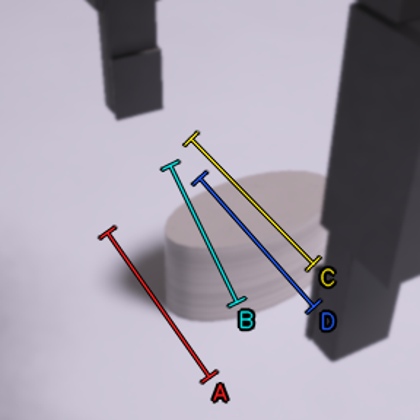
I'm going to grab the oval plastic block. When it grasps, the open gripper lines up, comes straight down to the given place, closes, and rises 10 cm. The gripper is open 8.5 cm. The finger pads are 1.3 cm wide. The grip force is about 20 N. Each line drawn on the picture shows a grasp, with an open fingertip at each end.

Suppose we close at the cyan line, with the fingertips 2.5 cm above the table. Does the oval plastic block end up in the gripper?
Yes
